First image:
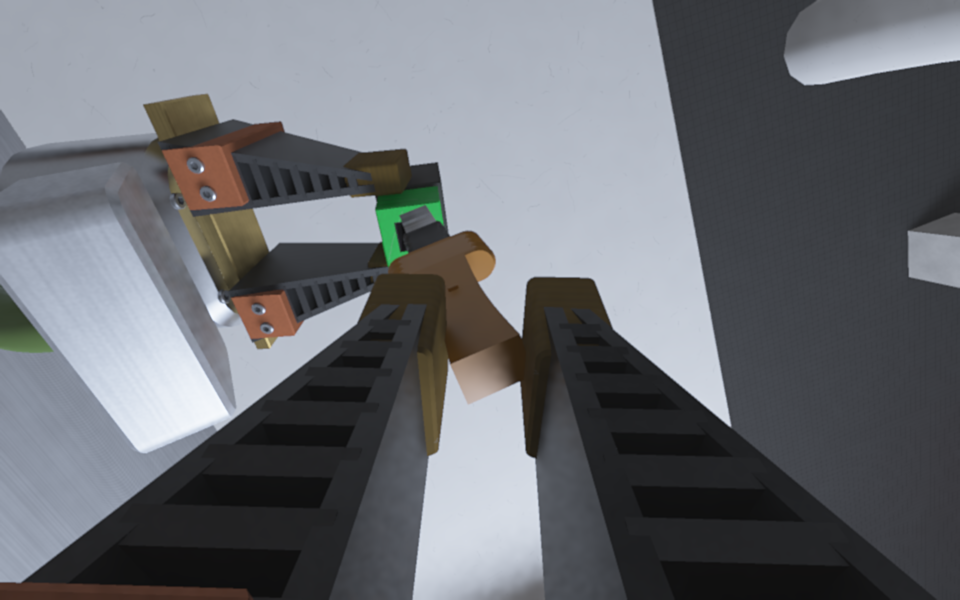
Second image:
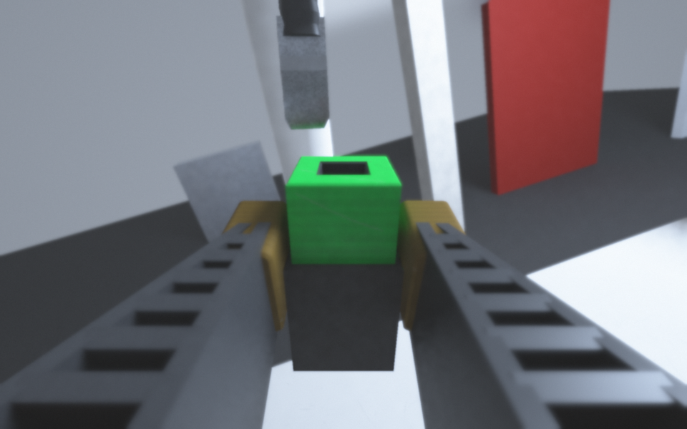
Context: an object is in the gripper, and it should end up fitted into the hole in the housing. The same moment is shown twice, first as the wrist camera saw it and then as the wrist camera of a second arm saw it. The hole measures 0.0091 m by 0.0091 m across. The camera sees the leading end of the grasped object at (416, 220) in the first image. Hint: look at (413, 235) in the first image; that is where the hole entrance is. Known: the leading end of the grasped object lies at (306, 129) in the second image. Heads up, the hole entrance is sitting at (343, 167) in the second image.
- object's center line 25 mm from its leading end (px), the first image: (431, 250)
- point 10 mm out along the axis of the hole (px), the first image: (412, 248)
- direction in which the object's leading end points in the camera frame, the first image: [-0.27, -0.44, 0.85]
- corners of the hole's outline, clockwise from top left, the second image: (321, 161), (365, 161), (368, 174), (318, 174)
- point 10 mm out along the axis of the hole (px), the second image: (343, 114)
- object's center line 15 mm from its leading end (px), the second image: (300, 43)
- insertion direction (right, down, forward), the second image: [0.00, 0.91, 0.42]
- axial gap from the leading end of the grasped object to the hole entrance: 7.1 mm
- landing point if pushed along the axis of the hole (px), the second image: (308, 164)
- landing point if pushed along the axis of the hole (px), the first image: (416, 212)
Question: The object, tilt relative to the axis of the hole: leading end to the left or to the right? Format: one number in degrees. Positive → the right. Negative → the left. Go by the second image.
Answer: 2
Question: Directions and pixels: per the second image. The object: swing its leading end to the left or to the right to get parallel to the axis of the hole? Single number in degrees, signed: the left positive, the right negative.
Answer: 2
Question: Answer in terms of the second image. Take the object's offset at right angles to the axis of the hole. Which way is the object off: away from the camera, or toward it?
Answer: away
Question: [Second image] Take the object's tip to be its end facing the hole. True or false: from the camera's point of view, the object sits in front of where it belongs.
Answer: False
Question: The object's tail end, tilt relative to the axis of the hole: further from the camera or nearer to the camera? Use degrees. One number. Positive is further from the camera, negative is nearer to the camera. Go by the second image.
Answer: 9
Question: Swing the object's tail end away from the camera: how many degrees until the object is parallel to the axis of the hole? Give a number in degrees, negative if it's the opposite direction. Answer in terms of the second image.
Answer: -9
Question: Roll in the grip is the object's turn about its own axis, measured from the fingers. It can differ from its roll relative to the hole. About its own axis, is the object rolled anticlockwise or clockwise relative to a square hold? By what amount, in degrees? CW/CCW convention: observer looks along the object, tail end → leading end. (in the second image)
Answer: 18° anticlockwise
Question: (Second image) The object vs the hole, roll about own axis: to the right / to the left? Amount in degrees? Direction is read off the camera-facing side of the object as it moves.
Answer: 12° right
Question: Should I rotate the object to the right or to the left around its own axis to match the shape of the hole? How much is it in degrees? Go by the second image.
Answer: 12° left
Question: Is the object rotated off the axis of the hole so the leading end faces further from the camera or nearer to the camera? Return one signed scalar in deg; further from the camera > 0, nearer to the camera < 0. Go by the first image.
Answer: 4
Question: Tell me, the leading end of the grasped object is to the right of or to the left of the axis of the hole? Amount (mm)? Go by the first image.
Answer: 1.0 mm right
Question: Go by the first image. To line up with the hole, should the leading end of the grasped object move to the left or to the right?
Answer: left
